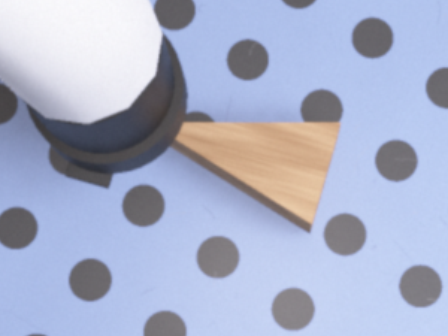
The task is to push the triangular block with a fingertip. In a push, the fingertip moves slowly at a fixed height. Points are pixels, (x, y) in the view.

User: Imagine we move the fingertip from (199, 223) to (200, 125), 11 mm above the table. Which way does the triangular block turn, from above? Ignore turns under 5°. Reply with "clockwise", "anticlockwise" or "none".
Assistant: clockwise
